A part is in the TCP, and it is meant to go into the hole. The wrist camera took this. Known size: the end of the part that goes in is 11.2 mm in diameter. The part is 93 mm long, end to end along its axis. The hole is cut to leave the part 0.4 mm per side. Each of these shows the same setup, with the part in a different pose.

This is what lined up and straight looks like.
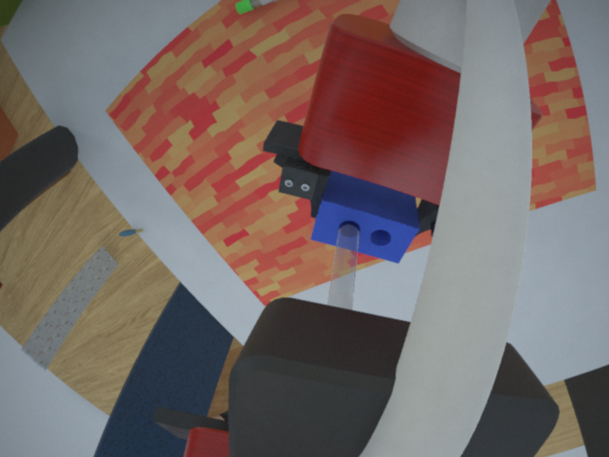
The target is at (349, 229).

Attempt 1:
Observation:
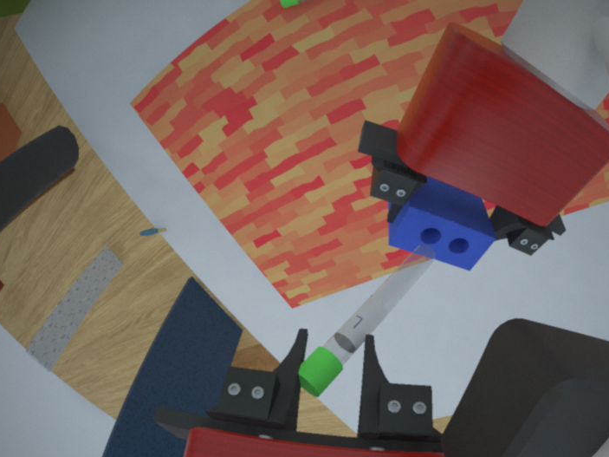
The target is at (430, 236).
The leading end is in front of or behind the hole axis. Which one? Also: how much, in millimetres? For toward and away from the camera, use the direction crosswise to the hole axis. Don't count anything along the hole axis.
Behind, 0.7 mm

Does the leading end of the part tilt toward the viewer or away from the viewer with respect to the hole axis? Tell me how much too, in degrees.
Away, 11 deg

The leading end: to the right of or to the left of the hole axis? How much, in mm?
Left, 3.2 mm
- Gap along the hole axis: 11.9 mm

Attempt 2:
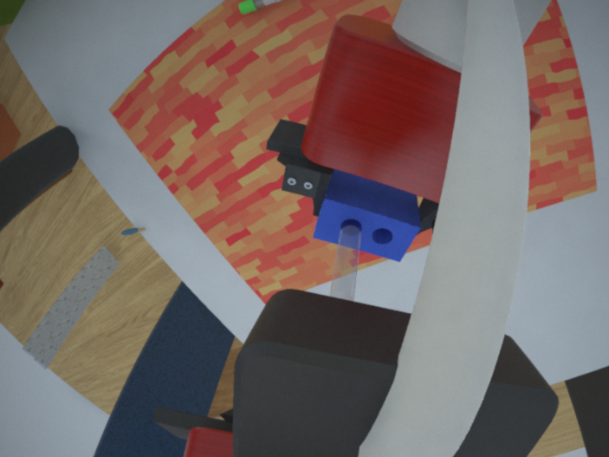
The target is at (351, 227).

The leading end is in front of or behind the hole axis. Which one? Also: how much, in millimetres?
0.0 mm

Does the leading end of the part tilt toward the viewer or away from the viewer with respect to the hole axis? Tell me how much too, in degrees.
0 deg

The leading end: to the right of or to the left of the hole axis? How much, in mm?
0.0 mm
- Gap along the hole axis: 4.7 mm

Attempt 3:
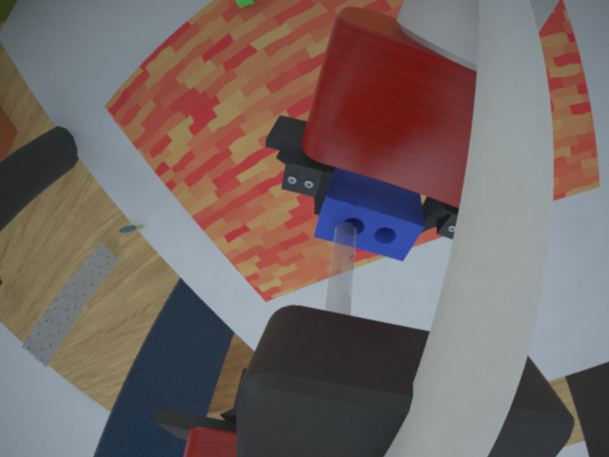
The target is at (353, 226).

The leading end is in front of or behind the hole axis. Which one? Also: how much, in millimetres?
Behind, 1.6 mm

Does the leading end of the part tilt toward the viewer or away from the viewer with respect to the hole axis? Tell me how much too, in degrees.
Toward, 1 deg

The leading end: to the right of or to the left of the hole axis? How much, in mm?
Left, 3.9 mm
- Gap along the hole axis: 1.3 mm

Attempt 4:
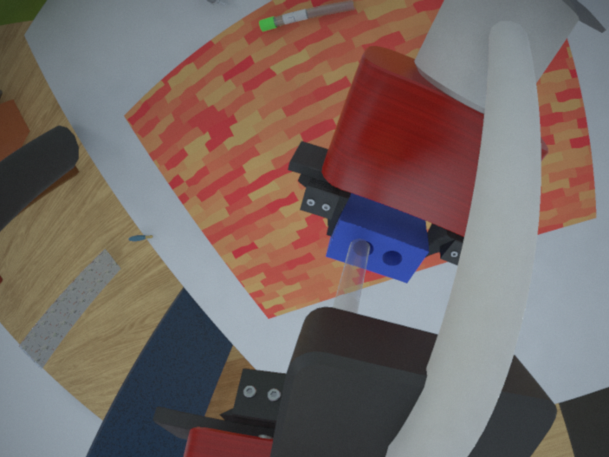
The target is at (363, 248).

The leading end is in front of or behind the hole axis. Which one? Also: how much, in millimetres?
In front, 5.4 mm

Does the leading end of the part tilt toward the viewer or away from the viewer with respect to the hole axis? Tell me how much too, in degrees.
Away, 5 deg

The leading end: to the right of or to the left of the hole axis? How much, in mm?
Left, 2.1 mm
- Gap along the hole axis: 4.8 mm

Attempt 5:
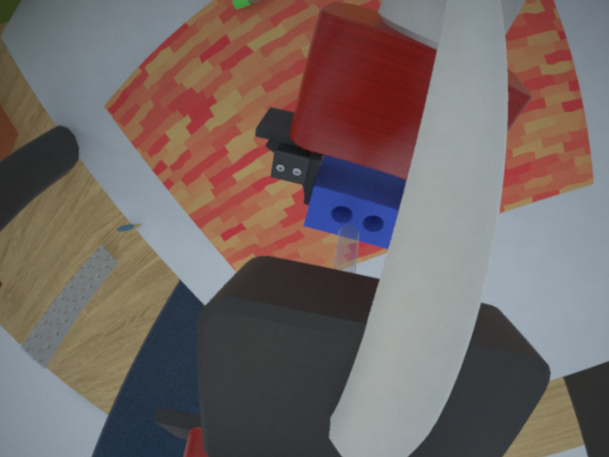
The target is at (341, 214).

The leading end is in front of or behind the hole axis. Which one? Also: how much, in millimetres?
Behind, 5.2 mm

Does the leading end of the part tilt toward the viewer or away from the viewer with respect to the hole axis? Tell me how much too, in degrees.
0 deg

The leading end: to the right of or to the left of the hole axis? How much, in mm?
Right, 5.1 mm
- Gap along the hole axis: 7.7 mm

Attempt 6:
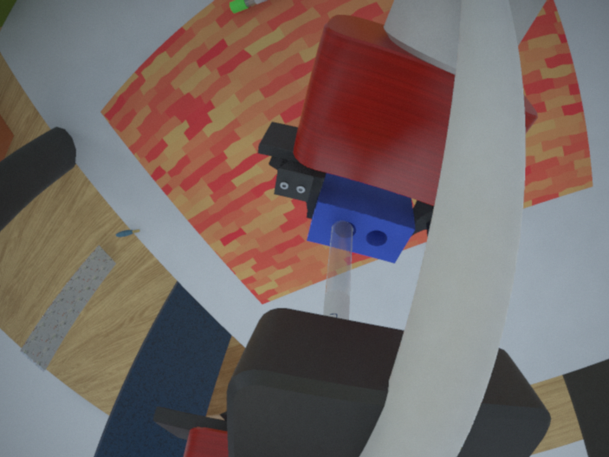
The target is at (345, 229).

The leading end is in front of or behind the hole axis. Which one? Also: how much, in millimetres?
In front, 3.4 mm

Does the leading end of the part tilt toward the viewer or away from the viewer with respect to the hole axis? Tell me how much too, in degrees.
Toward, 2 deg

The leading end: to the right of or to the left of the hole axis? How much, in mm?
Left, 1.7 mm
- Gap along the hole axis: 2.5 mm
